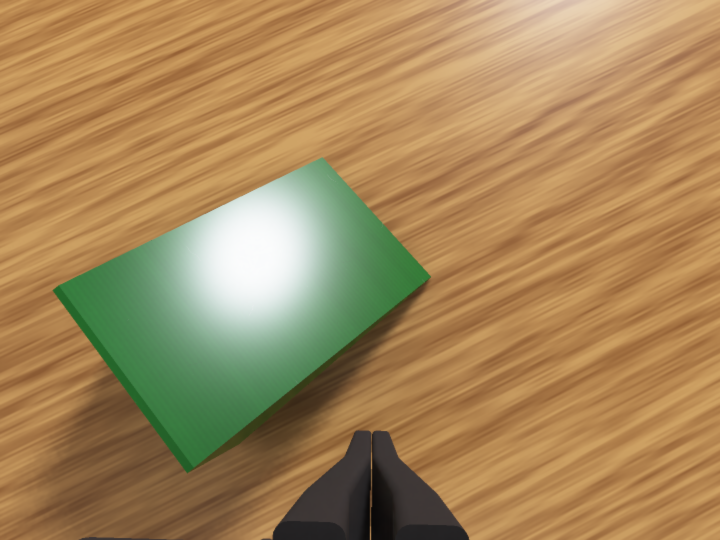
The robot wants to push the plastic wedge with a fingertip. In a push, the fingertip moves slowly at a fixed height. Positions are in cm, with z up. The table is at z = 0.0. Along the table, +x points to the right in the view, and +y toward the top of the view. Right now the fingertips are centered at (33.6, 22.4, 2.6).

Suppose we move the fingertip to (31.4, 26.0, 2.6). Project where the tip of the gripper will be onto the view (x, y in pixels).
(298, 342)

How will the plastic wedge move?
It slides, and turns counterclockwise by about 15° (seen from above).

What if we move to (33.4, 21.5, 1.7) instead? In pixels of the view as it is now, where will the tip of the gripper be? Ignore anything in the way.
(364, 499)

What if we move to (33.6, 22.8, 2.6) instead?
(371, 454)
